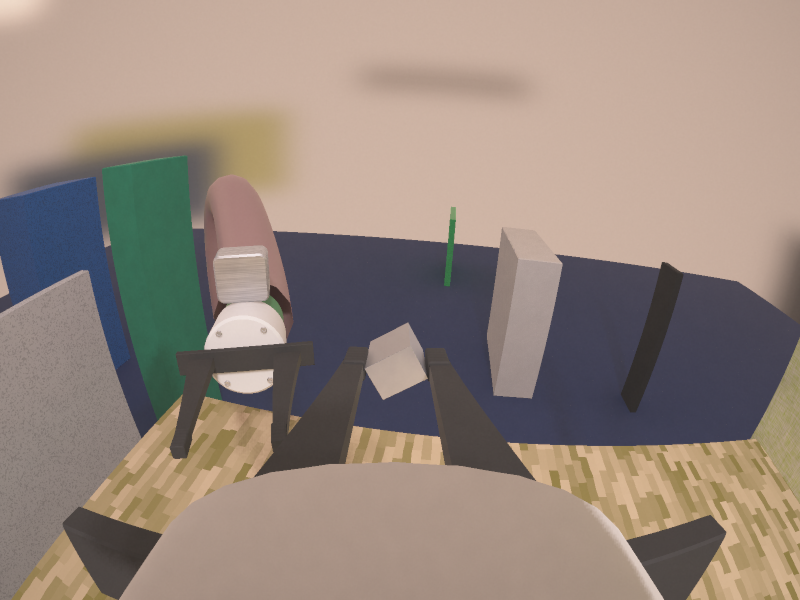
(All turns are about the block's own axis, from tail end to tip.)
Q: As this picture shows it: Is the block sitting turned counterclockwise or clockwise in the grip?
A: counterclockwise
